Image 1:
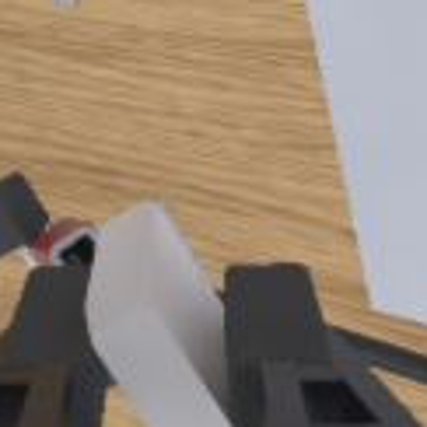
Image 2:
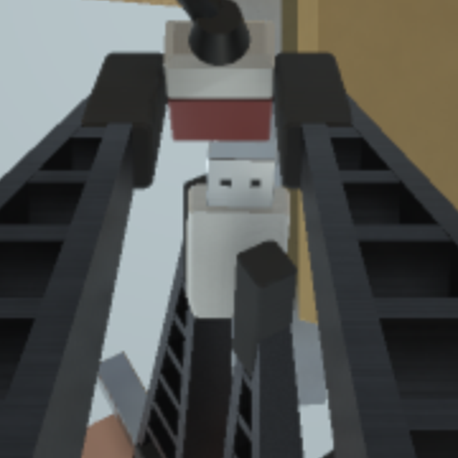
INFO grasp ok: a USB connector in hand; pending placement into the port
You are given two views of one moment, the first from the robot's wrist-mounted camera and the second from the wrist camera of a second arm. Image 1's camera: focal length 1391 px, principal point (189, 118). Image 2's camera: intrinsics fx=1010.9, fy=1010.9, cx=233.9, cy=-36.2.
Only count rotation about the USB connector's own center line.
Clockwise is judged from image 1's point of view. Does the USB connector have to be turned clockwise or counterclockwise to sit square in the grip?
clockwise
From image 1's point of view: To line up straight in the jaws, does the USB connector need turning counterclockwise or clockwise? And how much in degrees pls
31° clockwise
